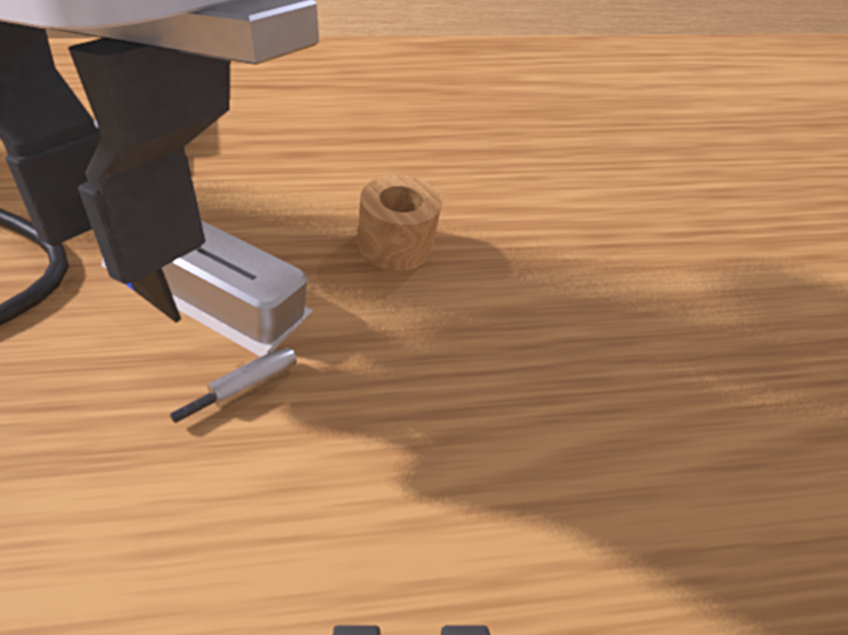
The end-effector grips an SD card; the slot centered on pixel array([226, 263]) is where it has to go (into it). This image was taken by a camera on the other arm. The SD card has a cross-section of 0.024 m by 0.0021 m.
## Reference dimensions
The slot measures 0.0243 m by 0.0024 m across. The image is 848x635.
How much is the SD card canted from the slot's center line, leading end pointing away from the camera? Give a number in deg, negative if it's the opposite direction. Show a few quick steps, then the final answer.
Leading end at (151,300)
10 mm back along its center line: (141,277)
If it were straight, that would be at (147,273)
The difference has a component of 3.5 px towards the camera
At about 2.21 px/mm, that's 3.5 / 2.21 = 1.6 mm
Its rear end leans asin(1.6 / 10) = 9° that way, so its leading end points away from the camera
Answer: +9
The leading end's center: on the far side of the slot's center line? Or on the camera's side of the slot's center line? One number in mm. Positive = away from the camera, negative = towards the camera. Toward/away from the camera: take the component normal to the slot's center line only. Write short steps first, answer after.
Leading end at (151,300), slot at (226,263)
Gap along the axis ≈ 3.4 mm
Pushed straight in, it lands at (153,309)
Its miss has a component of 41.9 px towards the camera
Scale that way ≈ 2.02 px/mm
Offset = 41.9 / 2.02 = 20.7 mm
Answer: -20.7
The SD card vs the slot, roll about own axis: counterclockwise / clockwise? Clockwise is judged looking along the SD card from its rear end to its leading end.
clockwise
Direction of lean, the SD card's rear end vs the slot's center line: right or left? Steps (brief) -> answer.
Leading end at (151,300)
10 mm back along its center line: (141,277)
If it were straight, that would be at (147,273)
The difference has a component of 5.8 px left
At about 3.75 px/mm, that's 5.8 / 3.75 = 1.5 mm
Its rear end leans asin(1.5 / 10) = 9° that way, so its leading end points right
Answer: left
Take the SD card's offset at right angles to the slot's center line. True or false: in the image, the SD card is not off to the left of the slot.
False
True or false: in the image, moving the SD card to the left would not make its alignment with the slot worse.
False
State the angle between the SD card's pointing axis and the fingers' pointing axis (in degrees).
17°
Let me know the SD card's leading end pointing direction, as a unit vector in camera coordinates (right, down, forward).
[0.01, 0.53, 0.85]
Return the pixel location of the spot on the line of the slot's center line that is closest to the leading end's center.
(225,254)
